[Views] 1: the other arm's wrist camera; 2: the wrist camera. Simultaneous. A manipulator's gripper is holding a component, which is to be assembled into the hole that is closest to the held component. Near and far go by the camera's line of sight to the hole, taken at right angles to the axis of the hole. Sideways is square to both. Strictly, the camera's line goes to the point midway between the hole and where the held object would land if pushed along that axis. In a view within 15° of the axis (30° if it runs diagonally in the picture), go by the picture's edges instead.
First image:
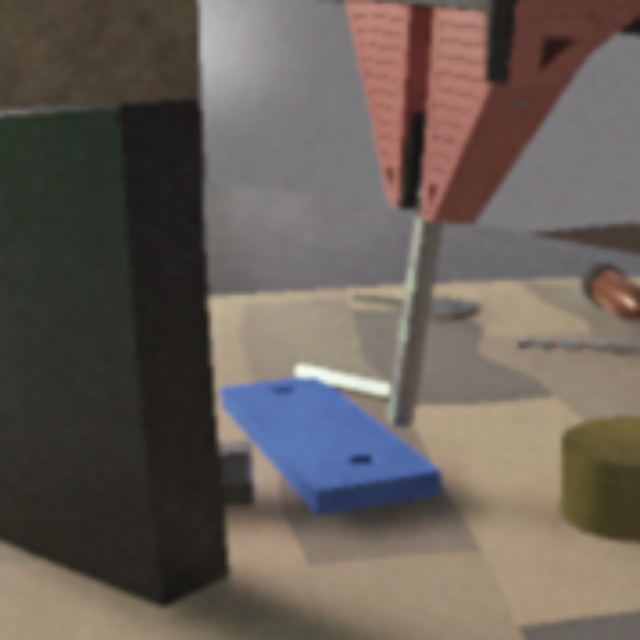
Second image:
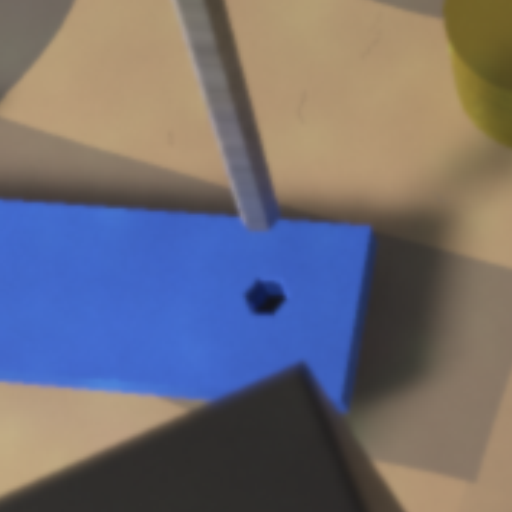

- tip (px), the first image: [399, 423]
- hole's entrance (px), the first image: [362, 459]
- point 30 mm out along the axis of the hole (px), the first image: [358, 329]
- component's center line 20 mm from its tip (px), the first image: [412, 338]
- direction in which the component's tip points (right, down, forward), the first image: [-0.15, 0.92, 0.36]
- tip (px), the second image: [261, 217]
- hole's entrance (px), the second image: [266, 296]
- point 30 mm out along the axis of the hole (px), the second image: [200, 196]
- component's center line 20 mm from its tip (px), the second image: [235, 127]
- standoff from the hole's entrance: 7 mm
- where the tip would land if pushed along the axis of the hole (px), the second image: [274, 240]
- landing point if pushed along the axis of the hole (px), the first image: [400, 452]

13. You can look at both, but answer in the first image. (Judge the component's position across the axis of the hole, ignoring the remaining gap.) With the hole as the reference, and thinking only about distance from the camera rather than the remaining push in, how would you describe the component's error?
Further from the camera than the target

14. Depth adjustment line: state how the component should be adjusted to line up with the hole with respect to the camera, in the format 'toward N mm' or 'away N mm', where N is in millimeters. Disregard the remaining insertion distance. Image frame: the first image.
toward 4 mm

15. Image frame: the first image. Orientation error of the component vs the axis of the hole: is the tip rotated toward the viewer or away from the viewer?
away

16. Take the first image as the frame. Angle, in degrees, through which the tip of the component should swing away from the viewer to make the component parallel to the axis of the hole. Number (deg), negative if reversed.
-2

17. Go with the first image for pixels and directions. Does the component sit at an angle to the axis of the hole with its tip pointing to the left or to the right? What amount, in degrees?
left, 9°
